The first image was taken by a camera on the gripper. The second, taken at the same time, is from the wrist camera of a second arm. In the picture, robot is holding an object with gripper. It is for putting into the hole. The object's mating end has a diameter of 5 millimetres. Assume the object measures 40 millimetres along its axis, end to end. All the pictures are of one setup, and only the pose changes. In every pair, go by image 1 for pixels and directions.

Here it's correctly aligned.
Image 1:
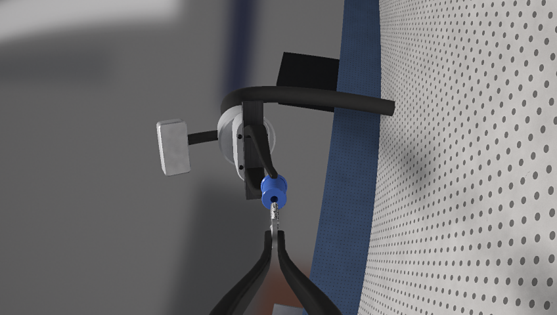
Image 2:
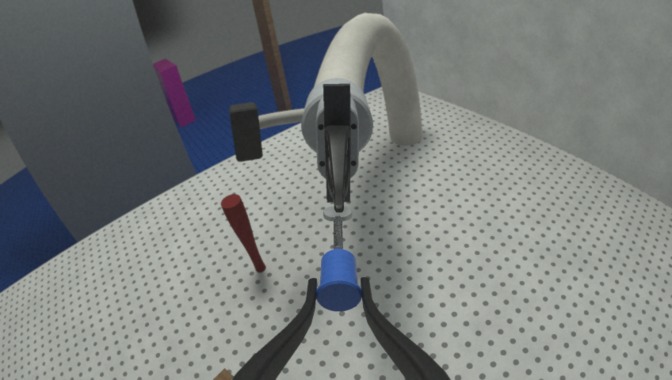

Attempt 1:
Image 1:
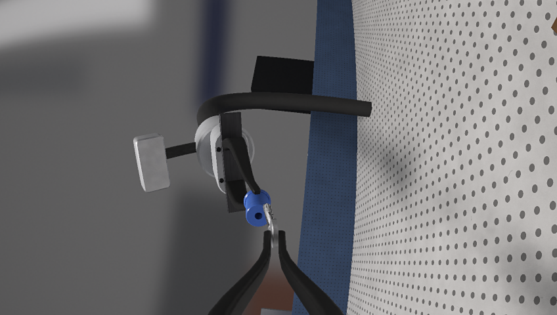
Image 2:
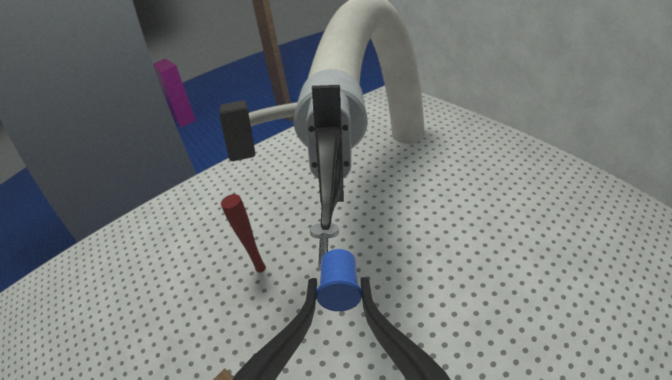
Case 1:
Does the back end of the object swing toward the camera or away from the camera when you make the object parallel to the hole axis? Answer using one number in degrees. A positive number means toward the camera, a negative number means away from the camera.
0
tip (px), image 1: (266, 206)
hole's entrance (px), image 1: (258, 216)
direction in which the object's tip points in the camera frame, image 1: [-0.16, -0.28, 0.95]
